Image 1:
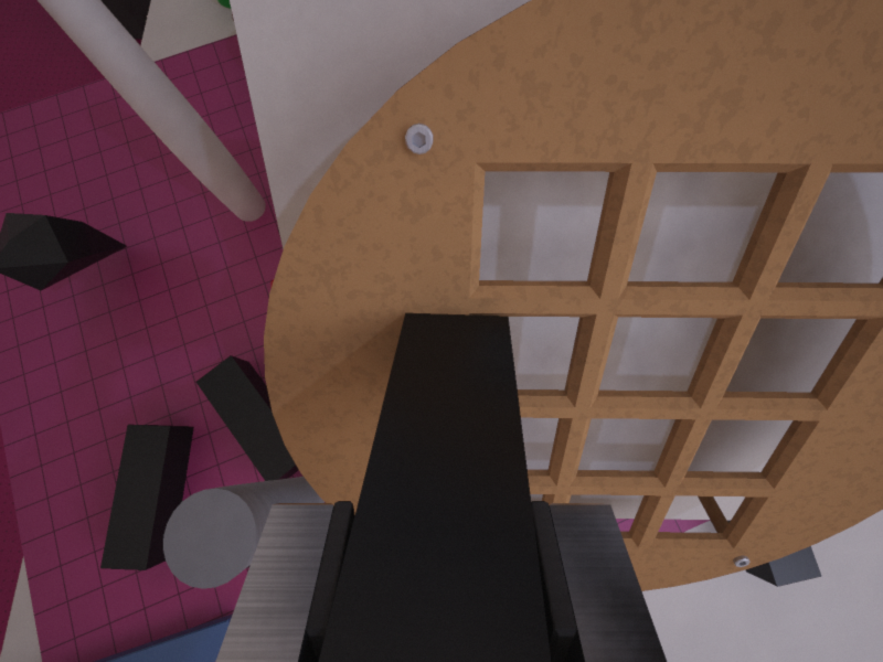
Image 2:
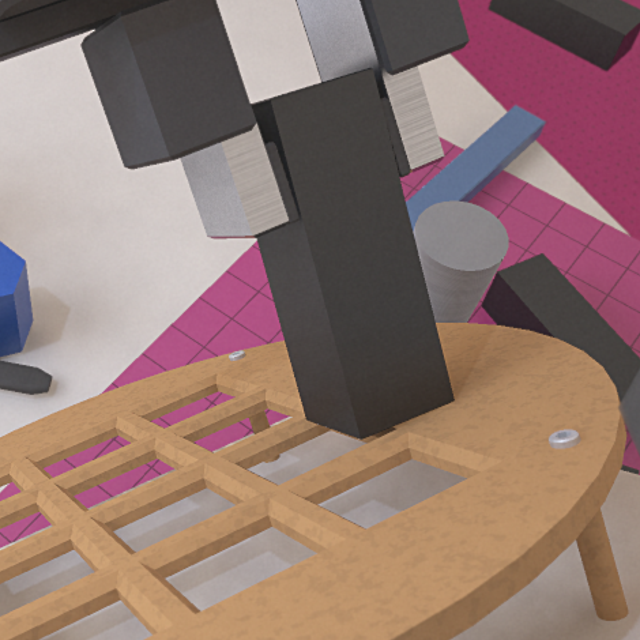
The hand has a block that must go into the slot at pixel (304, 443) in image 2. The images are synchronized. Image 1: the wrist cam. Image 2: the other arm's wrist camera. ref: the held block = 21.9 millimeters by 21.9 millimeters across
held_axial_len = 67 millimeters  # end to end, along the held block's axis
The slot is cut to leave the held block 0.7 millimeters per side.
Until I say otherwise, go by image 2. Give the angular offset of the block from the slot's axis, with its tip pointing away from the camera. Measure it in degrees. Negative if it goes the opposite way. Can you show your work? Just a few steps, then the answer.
If it were straight, the block would be seen about 71° from end-on
It's seen about 72° from end-on
Its rear end leans 72 - 71 = 1° further from the camera, so its tip points nearer to the camera
Final answer: -1

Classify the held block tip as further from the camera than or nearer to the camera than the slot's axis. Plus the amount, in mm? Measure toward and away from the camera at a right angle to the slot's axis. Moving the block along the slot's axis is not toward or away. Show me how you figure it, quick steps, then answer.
Image 2: tip at x=378, y=411, slot at x=304, y=443
Image 1: tip at x=455, y=355, slot at x=525, y=363
Let g be the gap along the axis, d the offset away from image 2's camera, and s the offset to the right in image 2
s ≈ 16.0 mm
In image 2 it looks 1.9 mm out along the axis: 0.94 g + 0.34 d - 0.01 s = 1.9
In image 1 it looks -14.9 mm across the axis (right is positive): -0.66 d - 0.75 s = -14.9
Solving: g = 0.6 mm, d = 4.4 mm
Final answer: 4.4 mm further

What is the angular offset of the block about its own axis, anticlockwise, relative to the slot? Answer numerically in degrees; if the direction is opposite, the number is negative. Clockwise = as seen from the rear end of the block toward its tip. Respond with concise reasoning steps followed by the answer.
Across its tip, its midline runs from x=332, y=430 to x=422, y=393
Matched to the slot, that would run from x=332, y=430 to x=422, y=393
So it's rolled about 0°
Final answer: 0

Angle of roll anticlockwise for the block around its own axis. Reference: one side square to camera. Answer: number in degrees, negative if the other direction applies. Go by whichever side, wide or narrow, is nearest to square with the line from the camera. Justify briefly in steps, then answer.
Across its tip, its midline runs from x=332, y=430 to x=422, y=393
Square to the camera, that would run from x=325, y=423 to x=432, y=399
So it's rolled about 28° anticlockwise
Final answer: 28

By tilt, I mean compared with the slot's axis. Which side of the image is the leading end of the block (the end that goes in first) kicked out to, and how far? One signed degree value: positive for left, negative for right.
2°
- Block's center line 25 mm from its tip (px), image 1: x=450, y=438
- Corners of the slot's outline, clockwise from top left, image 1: x=477, y=321, x=585, y=321, x=568, y=401, x=473, y=400
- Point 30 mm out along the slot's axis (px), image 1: x=550, y=470
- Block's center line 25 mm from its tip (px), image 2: x=348, y=296
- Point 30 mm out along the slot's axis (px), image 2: x=260, y=306
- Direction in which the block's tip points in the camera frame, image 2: [0.29, 0.94, 0.17]
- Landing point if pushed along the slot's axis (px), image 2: x=379, y=414
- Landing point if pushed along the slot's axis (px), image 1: x=455, y=353

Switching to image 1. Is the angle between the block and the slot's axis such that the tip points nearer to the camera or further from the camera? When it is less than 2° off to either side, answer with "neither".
neither
